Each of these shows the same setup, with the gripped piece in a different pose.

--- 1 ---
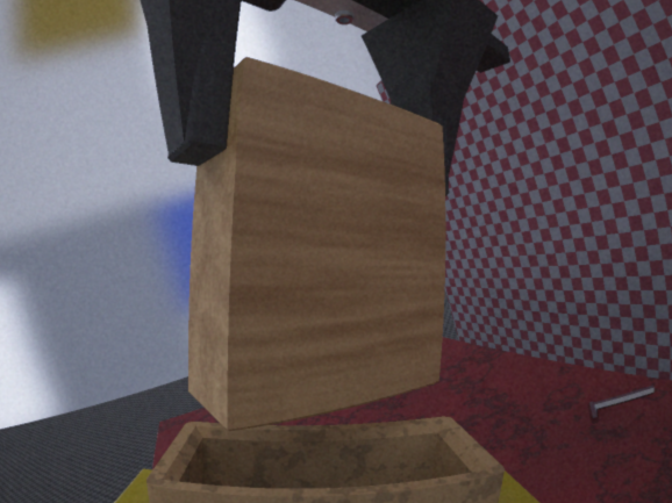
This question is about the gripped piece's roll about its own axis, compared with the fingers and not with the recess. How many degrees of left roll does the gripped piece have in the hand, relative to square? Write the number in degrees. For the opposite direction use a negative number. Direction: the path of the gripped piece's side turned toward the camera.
0.0
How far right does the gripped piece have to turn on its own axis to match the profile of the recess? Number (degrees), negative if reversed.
-32.3
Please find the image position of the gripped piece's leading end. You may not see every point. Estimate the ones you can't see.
(323, 394)
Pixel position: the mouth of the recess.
(325, 454)
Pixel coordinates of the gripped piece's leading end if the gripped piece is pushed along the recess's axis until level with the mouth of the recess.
(323, 438)
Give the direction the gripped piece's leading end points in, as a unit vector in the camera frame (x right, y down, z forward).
[-0.04, 0.99, -0.11]

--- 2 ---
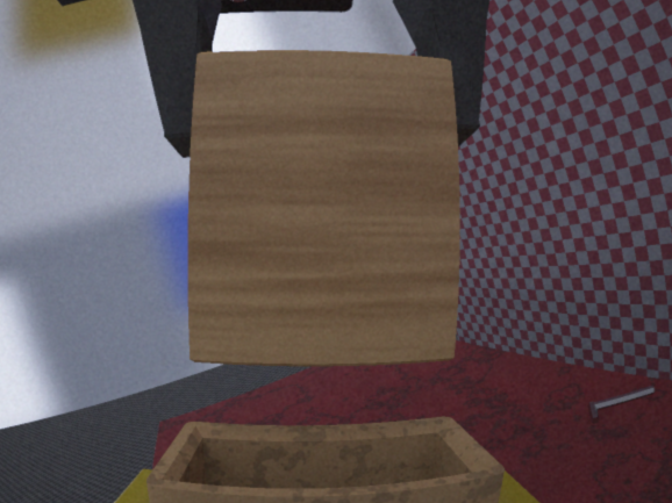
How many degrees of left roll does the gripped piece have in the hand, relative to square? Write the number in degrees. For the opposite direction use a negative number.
+0.3
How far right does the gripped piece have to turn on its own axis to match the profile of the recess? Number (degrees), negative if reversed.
0.0
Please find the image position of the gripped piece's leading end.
(321, 352)
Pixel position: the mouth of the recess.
(325, 454)
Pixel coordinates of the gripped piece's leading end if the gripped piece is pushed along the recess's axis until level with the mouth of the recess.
(320, 432)
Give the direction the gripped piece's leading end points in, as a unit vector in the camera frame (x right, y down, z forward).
[-0.01, 1.00, -0.03]

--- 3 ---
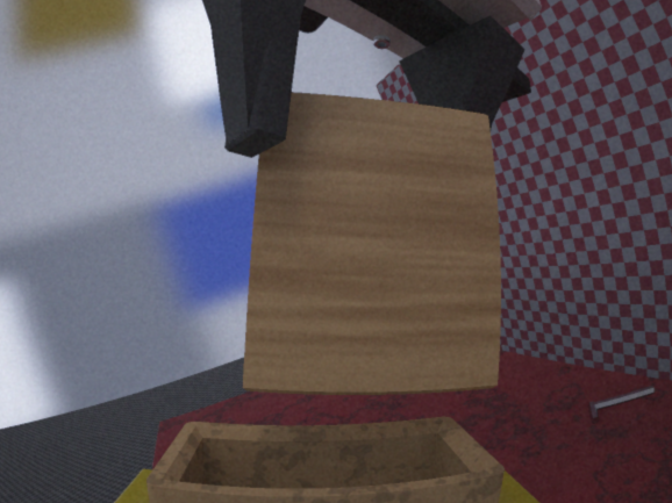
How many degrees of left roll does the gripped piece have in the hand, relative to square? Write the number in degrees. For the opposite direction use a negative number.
+29.8
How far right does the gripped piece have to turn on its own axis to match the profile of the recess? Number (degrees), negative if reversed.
-2.2
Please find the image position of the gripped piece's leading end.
(368, 385)
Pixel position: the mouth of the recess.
(325, 454)
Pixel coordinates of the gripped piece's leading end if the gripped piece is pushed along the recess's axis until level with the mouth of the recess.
(366, 433)
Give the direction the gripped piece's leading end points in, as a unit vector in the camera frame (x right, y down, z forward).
[-0.05, 0.97, -0.22]

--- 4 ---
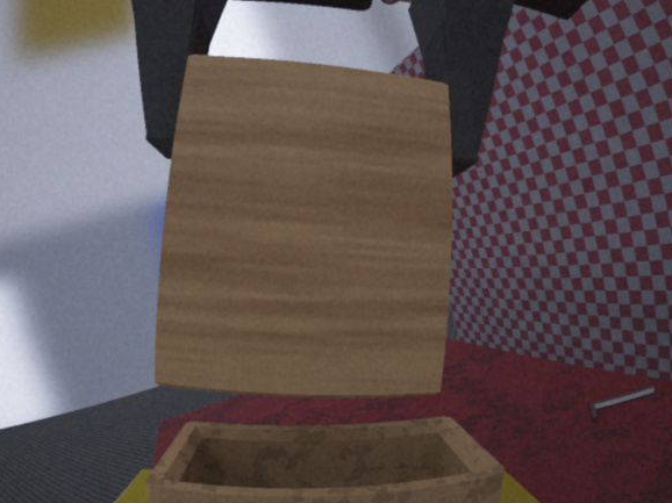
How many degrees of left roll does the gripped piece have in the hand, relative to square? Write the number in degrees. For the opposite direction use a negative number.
-4.8
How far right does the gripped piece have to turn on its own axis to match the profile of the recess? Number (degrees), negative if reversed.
-4.8
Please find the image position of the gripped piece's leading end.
(297, 382)
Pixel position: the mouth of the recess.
(325, 454)
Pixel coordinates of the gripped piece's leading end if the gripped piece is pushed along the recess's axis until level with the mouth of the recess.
(297, 446)
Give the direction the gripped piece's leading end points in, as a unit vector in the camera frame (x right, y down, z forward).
[-0.07, 0.99, -0.13]

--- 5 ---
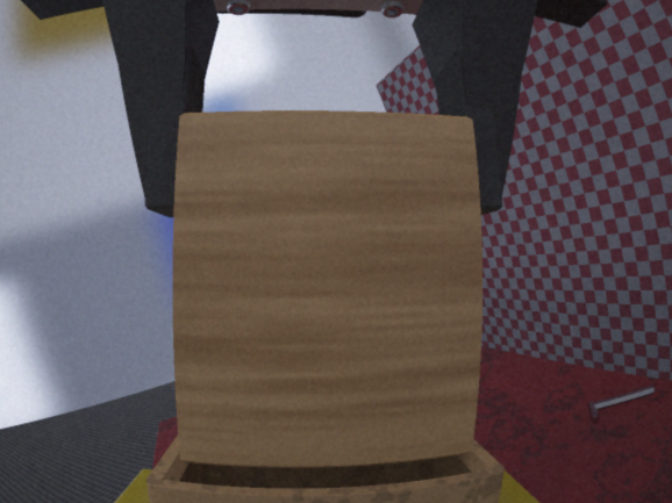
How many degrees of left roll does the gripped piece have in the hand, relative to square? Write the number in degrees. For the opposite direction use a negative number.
0.0
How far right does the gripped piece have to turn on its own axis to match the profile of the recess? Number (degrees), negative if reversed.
0.0
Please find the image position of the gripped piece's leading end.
(326, 445)
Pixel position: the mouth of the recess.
(325, 454)
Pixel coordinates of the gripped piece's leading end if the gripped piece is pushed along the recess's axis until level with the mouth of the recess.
(325, 454)
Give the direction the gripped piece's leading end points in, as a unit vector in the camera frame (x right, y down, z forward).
[0.00, 0.99, -0.11]

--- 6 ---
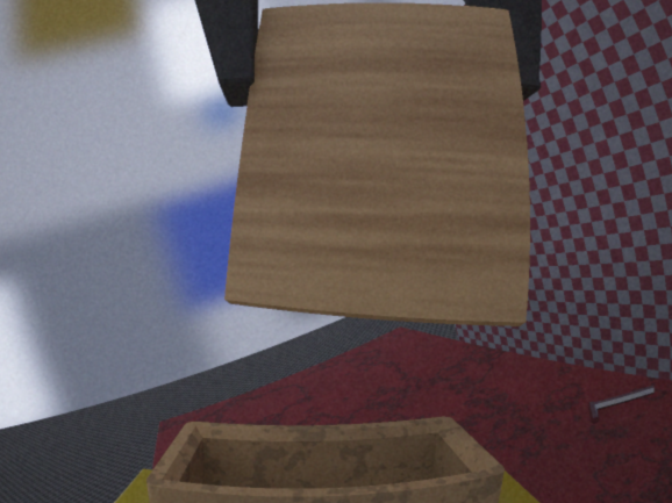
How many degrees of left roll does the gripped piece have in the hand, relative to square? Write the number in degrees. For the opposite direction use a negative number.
+12.9
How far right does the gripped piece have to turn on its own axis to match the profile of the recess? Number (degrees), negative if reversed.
+13.0
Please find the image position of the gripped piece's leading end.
(374, 314)
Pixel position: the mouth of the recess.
(325, 454)
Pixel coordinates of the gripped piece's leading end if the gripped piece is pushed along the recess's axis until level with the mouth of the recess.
(370, 451)
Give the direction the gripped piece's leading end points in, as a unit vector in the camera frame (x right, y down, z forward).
[-0.09, 0.99, -0.15]

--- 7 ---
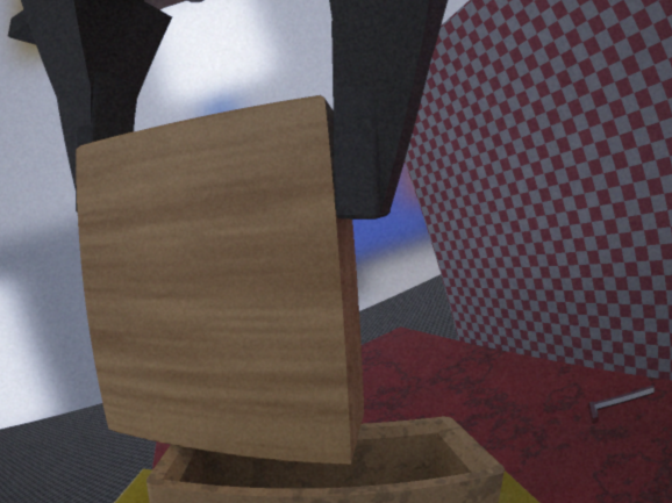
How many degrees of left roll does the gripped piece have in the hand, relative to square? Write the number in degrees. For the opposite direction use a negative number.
-6.4
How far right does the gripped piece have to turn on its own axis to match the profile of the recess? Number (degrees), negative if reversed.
+15.6
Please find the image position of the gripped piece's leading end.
(233, 430)
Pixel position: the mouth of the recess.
(325, 454)
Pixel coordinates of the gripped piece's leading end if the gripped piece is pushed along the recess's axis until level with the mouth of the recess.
(234, 441)
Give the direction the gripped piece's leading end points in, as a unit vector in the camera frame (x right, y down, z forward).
[0.08, 1.00, -0.02]
